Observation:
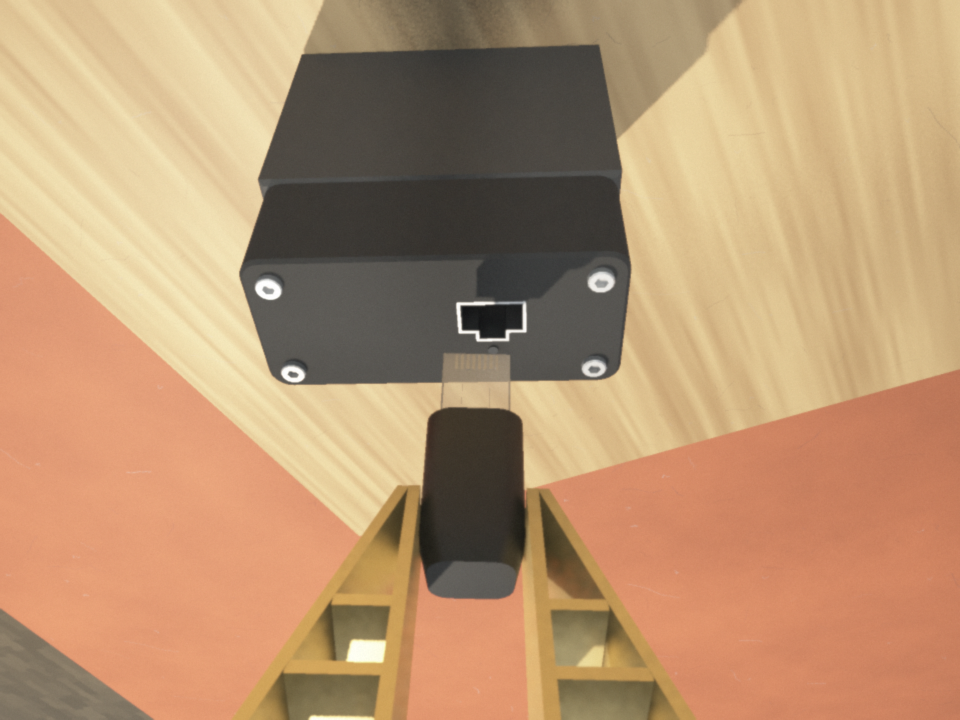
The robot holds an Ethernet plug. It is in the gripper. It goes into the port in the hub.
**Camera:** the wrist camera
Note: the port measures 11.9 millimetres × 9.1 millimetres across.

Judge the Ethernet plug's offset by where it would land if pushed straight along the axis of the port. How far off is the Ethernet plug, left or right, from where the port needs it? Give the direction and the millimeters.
2.7 mm left

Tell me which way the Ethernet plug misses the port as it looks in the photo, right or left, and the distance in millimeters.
Left, 2.7 millimeters

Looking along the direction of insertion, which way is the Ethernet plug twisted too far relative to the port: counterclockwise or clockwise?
clockwise

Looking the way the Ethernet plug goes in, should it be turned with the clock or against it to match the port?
Against it

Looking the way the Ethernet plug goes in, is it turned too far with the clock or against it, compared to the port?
With it
